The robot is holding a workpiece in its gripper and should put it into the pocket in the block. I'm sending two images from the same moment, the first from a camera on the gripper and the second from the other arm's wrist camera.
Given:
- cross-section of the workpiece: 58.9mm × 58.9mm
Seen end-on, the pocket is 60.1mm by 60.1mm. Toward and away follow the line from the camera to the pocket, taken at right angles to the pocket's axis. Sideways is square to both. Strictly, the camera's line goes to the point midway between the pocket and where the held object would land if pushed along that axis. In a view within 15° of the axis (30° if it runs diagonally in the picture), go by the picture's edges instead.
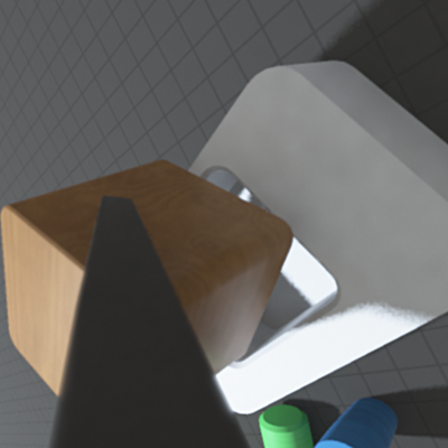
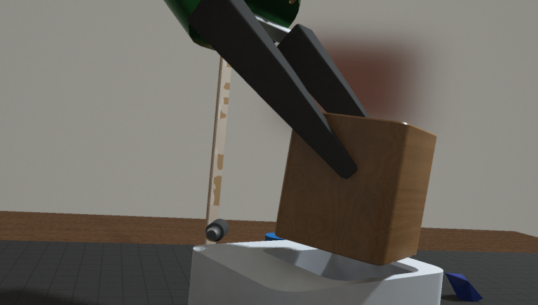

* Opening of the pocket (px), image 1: (224, 275)
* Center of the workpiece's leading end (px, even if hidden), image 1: (199, 258)
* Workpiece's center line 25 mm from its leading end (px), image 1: (152, 283)
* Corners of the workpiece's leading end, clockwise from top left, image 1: (156, 156), (298, 227), (241, 359), (136, 278)
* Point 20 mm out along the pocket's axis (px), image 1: (194, 294)
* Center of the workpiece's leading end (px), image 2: (346, 245)
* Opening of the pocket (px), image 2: (338, 259)
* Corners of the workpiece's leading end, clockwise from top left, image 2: (271, 235), (322, 229), (417, 254), (380, 266)
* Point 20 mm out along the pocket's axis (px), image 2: (342, 222)
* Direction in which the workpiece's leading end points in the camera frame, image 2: [-0.17, 0.99, 0.02]
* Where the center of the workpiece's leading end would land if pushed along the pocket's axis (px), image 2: (344, 264)
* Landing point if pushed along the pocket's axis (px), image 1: (215, 250)

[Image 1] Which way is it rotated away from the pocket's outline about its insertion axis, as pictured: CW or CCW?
CCW

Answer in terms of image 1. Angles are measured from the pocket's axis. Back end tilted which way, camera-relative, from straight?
Away from the camera.

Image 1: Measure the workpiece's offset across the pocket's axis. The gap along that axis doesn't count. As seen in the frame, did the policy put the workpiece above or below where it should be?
Above
